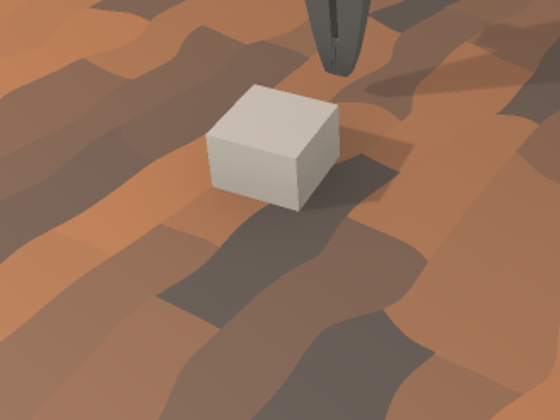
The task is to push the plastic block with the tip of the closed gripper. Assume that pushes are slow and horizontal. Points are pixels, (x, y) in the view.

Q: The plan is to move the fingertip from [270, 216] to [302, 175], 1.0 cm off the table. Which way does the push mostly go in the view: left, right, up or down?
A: up

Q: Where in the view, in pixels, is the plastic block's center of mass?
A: [275, 145]

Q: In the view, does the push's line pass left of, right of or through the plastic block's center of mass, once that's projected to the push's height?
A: Right of it

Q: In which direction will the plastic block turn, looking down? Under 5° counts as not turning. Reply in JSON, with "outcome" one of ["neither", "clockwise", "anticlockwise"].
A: {"outcome": "anticlockwise"}
